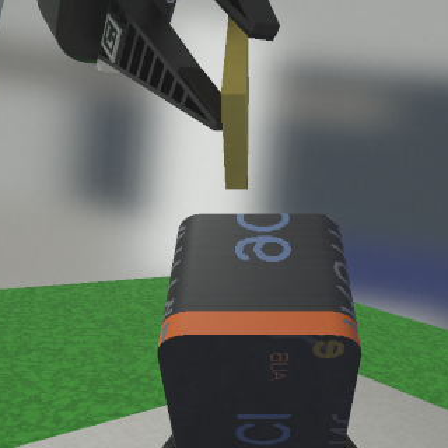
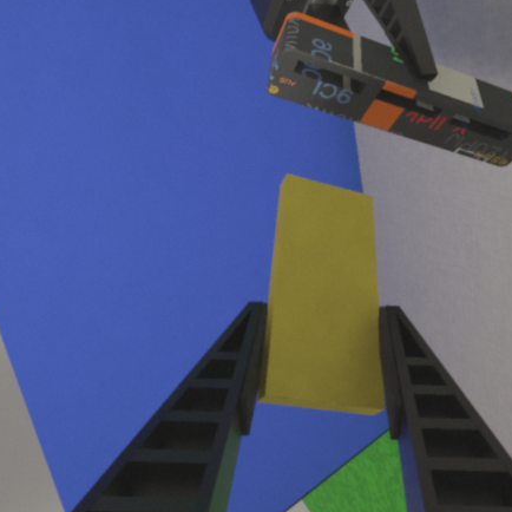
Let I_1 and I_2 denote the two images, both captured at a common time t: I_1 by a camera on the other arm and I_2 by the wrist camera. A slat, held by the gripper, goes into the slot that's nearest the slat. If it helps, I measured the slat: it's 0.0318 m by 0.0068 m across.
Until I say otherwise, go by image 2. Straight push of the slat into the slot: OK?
Yes. It's lined up and straight, so guide it straight in.

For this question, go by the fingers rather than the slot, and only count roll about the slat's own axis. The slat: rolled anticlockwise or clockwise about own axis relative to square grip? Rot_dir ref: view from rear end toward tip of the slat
Clockwise

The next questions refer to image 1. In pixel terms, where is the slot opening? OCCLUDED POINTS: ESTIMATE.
(225, 301)

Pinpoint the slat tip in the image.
(235, 145)

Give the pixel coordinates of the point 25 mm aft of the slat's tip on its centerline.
(237, 103)

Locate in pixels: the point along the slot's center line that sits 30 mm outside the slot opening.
(231, 209)

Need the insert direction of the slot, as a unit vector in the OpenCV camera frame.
[0.00, 0.64, -0.77]

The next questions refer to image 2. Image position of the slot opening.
(330, 77)

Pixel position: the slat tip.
(327, 190)

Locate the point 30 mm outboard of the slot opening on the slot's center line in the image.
(329, 128)

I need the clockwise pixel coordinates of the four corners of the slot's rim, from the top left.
(298, 60), (367, 83), (360, 94), (292, 72)

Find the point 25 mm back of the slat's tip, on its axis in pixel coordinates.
(325, 255)

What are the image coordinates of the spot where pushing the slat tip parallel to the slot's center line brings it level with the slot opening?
(330, 77)

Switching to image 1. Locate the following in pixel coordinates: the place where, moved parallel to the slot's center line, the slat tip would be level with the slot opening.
(225, 301)
